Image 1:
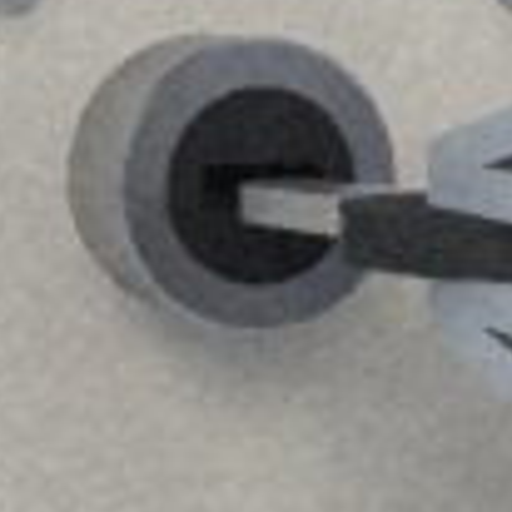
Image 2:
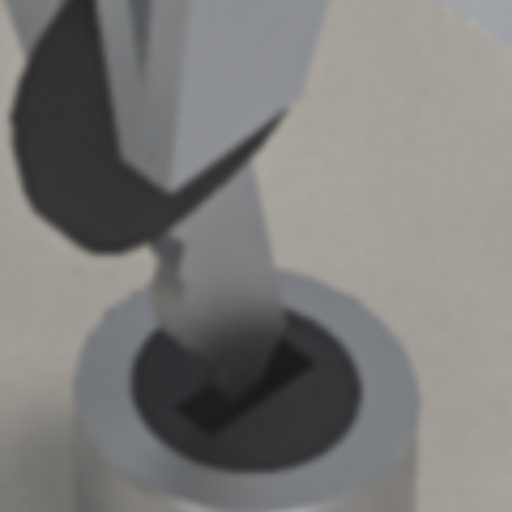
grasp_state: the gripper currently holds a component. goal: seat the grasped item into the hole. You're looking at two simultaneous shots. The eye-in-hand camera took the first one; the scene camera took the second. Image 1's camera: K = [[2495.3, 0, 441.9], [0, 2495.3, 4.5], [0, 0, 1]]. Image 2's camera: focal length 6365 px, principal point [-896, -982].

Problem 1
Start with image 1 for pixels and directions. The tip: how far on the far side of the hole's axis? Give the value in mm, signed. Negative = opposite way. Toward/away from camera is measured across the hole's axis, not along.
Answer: +0.8
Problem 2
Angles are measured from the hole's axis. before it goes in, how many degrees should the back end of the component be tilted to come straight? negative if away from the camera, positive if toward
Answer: +11°
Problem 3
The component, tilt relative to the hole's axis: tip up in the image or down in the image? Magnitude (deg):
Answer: down, 2°
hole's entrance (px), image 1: [261, 185]
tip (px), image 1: [271, 196]
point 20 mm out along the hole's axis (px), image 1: [362, 207]
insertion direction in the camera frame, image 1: [-0.39, 0.00, 0.92]
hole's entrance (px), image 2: [245, 386]
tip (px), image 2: [230, 380]
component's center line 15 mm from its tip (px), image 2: [198, 237]
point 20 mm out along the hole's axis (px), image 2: [248, 161]
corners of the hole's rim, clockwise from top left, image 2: [173, 408], [279, 335], [317, 364], [211, 438]
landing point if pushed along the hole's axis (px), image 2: [230, 384]
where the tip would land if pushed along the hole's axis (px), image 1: [269, 196]
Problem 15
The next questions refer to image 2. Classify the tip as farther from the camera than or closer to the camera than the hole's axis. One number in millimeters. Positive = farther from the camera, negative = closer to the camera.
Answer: +0.1
